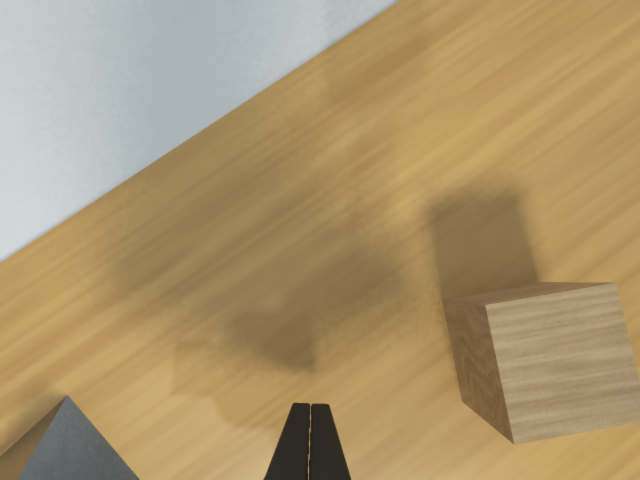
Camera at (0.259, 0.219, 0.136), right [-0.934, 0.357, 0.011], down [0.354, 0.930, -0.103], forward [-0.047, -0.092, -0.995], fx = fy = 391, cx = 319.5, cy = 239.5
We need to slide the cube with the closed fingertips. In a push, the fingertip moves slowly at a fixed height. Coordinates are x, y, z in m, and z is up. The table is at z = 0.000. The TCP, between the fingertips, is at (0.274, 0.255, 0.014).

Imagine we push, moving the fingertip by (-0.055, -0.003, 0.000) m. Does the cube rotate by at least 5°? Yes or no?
Yes

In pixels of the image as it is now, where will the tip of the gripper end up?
(476, 335)

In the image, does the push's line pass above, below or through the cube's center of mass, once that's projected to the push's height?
Above it
